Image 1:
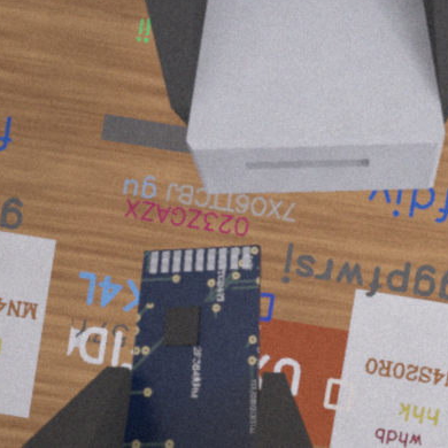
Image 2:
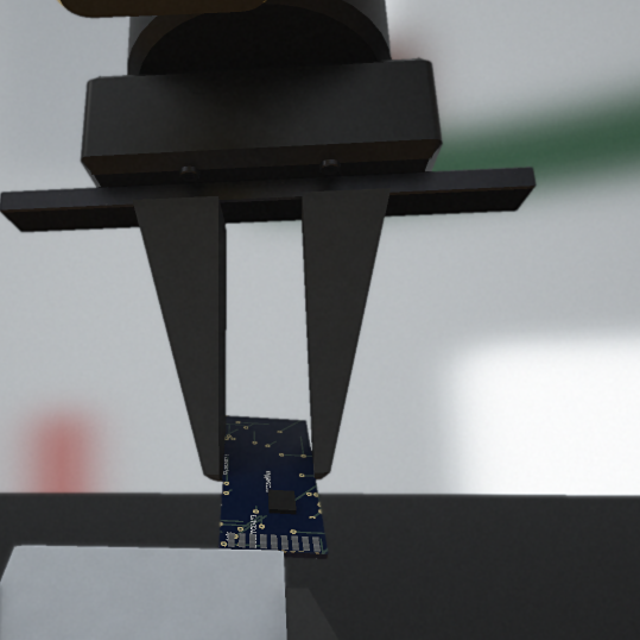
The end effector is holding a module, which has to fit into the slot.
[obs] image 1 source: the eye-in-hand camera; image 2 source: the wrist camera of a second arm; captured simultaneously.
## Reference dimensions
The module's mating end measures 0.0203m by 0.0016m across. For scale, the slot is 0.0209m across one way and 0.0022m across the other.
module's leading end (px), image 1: (202, 248)
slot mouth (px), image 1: (307, 164)
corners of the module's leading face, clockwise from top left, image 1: (144, 250), (259, 244), (261, 246), (147, 252)
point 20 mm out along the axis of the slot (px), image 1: (306, 278)
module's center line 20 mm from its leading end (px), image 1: (194, 373)
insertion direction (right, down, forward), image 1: [0.01, -0.80, 0.60]
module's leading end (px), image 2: (273, 554)
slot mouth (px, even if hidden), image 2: (162, 569)
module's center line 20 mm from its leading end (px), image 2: (269, 483)
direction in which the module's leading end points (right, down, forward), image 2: [0.01, 0.38, -0.93]
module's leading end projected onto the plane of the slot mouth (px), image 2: (274, 607)
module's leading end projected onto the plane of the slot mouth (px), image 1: (208, 195)
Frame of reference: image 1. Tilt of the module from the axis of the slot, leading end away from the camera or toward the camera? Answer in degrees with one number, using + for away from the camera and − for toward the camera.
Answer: -9
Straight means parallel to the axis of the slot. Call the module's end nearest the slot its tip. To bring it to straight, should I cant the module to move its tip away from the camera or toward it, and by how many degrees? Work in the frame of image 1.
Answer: Tip away from the camera, 9°
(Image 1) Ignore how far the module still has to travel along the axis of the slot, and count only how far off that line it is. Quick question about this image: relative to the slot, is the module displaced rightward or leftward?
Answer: It's displaced leftward.
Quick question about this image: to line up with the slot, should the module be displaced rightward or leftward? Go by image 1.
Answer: It should be displaced rightward.
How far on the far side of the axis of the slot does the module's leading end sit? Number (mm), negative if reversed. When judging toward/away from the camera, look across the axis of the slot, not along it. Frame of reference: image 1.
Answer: 12.4
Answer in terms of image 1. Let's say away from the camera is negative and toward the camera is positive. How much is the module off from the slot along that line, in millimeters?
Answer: -12.4 mm
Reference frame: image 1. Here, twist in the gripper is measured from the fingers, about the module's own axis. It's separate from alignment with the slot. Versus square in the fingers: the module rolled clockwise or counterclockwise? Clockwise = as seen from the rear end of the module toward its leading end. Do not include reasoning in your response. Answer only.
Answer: counterclockwise
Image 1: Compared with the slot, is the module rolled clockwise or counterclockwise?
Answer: counterclockwise
